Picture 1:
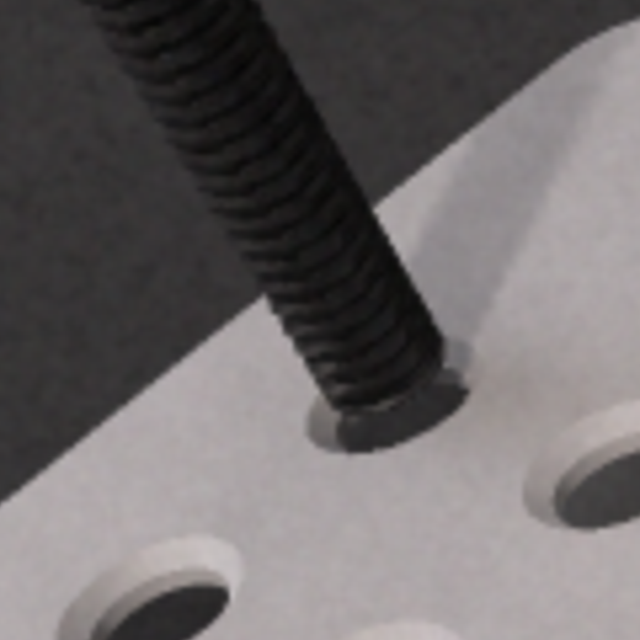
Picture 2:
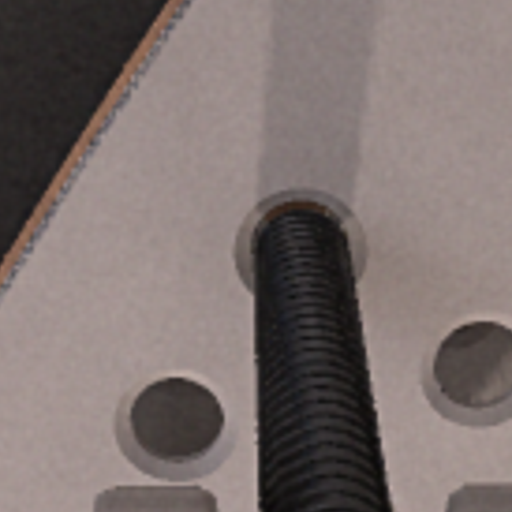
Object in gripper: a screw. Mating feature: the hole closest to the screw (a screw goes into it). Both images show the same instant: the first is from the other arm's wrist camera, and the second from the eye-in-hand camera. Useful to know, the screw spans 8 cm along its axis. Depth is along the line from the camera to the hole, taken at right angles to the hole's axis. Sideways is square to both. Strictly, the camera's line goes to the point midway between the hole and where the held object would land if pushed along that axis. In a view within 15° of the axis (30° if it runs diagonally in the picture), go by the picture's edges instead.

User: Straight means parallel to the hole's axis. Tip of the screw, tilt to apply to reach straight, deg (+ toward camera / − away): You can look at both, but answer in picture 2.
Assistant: -8°
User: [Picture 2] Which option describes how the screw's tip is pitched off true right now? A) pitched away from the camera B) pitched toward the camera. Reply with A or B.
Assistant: B
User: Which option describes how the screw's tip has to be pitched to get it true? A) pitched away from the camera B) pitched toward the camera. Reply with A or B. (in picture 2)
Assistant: A
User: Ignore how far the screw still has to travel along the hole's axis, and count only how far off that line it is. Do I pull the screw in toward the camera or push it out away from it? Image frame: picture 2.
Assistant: Push it out away from the camera, 0.9 mm.
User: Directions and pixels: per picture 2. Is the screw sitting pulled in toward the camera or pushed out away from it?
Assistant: Pulled in toward the camera, 0.9 mm.
